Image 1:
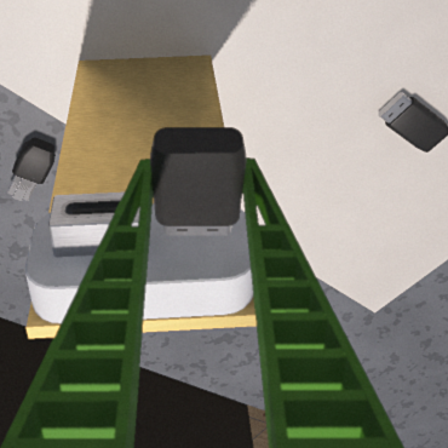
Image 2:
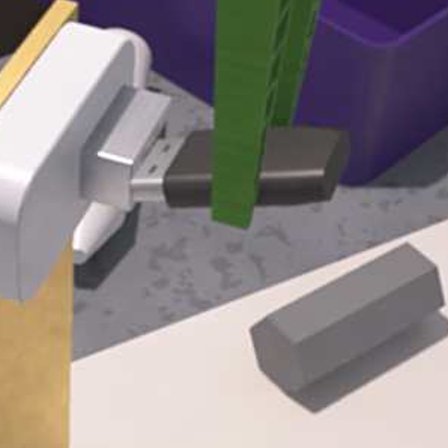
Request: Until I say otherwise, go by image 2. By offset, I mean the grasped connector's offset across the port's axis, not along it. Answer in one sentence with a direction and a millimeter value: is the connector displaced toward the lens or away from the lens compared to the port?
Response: It is displaced 32 mm toward the lens.
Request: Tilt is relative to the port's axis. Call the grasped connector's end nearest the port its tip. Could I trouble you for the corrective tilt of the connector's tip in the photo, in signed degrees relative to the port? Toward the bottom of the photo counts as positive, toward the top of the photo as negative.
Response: -15.5°
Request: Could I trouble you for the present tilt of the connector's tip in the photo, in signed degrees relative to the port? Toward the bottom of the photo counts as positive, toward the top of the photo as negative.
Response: +15.5°
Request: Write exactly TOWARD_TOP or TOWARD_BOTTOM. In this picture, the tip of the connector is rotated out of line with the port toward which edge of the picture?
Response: TOWARD_BOTTOM
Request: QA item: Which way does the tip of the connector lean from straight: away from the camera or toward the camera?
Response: The tip leans 13.1° away from the camera.
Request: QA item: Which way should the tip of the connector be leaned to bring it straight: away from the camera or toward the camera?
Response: The tip should be leaned 13.1° toward the camera.
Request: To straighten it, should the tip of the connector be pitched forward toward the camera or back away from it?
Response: The tip should be pitched forward toward the camera.
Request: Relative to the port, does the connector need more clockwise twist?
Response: No.
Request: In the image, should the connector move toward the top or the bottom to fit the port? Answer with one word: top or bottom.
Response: top
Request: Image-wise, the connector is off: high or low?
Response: Low
